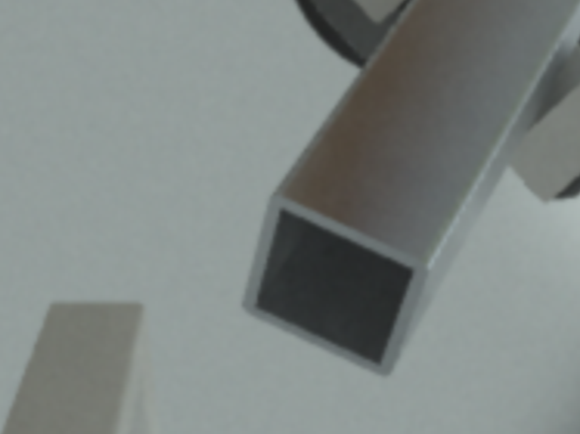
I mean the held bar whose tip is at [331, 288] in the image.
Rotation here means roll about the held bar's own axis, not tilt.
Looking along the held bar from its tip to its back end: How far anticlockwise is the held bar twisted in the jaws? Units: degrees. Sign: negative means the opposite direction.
28
